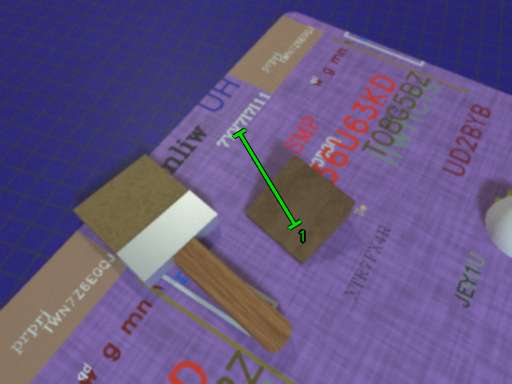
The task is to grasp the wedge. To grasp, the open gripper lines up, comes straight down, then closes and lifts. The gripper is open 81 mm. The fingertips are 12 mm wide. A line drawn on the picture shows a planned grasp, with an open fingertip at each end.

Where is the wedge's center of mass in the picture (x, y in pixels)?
[303, 205]

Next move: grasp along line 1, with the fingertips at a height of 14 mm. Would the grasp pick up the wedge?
No
